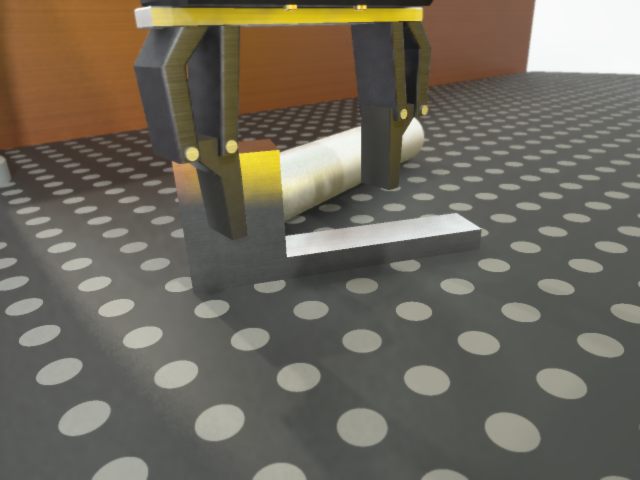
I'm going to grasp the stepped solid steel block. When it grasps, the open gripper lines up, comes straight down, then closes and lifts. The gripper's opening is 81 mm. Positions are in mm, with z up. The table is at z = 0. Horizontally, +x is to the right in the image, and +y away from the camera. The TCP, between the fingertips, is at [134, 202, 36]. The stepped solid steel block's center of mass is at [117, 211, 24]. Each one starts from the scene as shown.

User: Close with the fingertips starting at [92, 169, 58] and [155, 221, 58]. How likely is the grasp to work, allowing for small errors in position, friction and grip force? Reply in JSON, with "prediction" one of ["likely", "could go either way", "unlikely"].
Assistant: {"prediction": "unlikely"}

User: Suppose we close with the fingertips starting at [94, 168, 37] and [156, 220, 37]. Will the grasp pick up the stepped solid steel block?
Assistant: No
